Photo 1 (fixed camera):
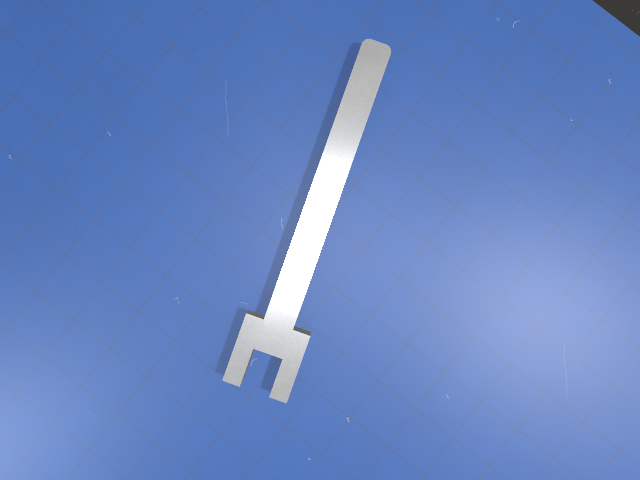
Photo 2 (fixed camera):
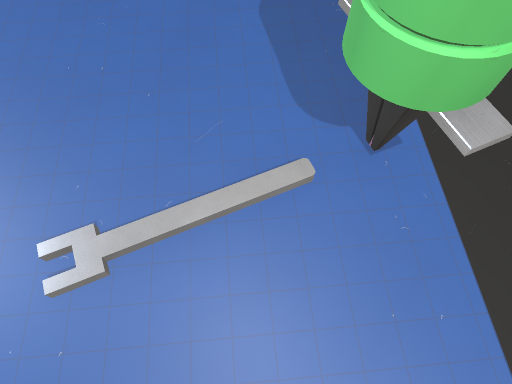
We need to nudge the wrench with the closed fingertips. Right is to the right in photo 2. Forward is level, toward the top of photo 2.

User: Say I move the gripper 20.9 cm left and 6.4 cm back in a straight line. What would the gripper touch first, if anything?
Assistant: The wrench
